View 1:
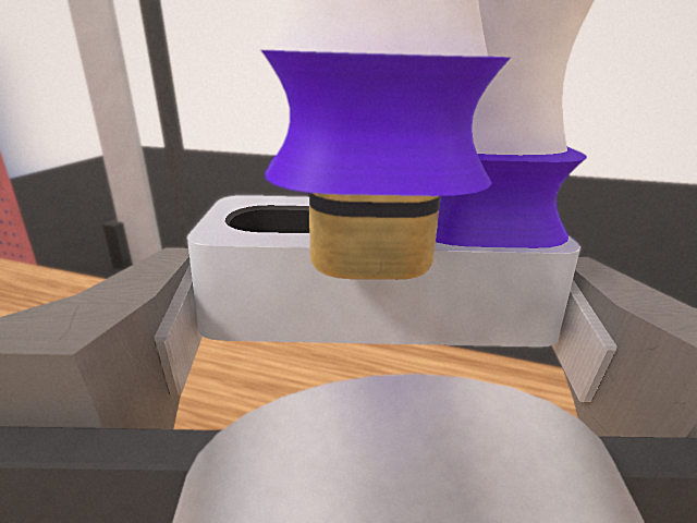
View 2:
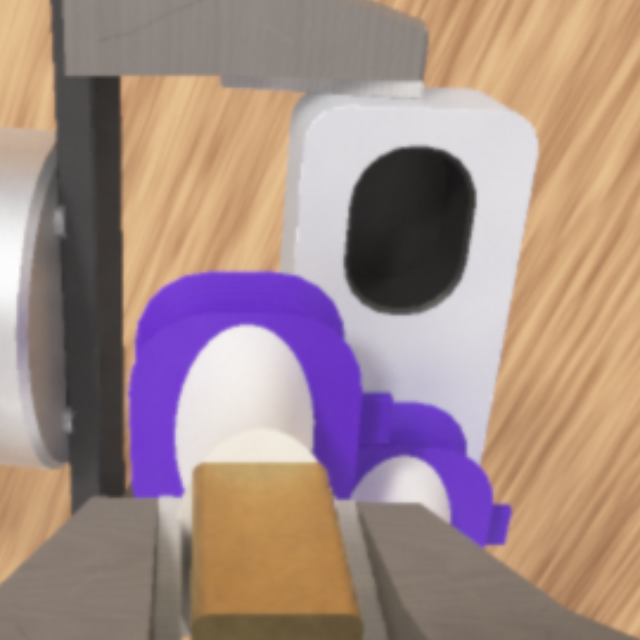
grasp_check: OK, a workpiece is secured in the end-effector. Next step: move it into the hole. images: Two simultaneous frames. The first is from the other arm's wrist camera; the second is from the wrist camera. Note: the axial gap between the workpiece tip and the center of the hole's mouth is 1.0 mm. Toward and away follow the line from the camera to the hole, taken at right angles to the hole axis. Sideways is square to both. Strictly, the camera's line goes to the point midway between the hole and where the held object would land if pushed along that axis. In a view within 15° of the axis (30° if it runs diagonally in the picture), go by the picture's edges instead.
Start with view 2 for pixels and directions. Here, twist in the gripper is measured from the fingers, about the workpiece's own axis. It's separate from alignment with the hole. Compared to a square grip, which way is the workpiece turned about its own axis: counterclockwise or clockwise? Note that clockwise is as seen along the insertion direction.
counterclockwise
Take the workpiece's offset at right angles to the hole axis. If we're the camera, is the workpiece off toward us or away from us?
away from us
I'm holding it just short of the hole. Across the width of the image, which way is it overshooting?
To the left.
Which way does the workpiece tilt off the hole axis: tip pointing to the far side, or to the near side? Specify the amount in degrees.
far side, 0.1°
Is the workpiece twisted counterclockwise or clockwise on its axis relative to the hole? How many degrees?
counterclockwise, 1.5°
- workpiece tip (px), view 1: [370, 261]
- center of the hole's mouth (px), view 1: [283, 218]
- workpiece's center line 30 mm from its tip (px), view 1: [380, 65]
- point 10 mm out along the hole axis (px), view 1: [282, 171]
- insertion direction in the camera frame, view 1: [-0.03, 0.91, 0.40]
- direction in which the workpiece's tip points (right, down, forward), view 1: [-0.03, 0.91, 0.41]
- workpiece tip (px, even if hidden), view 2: [235, 346]
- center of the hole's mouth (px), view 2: [409, 234]
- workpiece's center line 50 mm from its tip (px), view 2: [251, 513]
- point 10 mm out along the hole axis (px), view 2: [422, 253]
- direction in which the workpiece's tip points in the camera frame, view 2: [-0.02, -0.51, 0.86]
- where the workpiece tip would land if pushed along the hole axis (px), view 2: [235, 344]
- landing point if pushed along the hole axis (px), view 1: [370, 267]
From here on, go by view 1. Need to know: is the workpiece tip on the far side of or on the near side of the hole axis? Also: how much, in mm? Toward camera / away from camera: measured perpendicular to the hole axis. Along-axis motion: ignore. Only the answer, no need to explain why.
near side, 25.0 mm
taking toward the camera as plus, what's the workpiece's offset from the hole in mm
+25.0 mm
